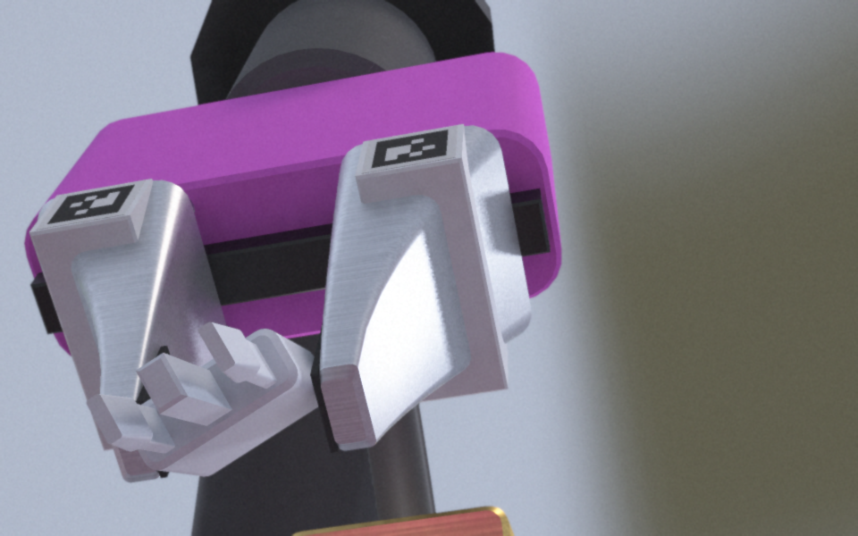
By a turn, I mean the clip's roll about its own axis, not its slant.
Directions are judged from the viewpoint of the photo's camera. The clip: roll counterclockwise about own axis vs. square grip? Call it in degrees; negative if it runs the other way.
24

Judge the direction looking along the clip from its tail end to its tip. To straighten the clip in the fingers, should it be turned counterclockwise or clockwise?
Counterclockwise

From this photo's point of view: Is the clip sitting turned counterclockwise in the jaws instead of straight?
Yes
